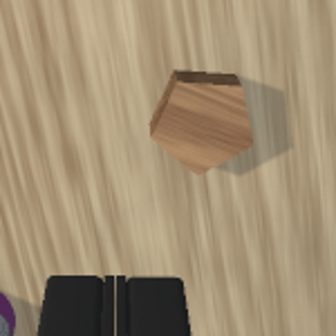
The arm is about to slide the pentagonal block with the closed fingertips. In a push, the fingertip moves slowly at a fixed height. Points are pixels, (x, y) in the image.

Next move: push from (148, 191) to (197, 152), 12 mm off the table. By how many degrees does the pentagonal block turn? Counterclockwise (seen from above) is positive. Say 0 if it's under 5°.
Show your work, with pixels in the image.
In the image, it goes mostly right.
The center of mass is at (202, 119).
The push's line passes below the center of mass.
Pushing right, below the center of mass, turns it counterclockwise.
Answer: 32
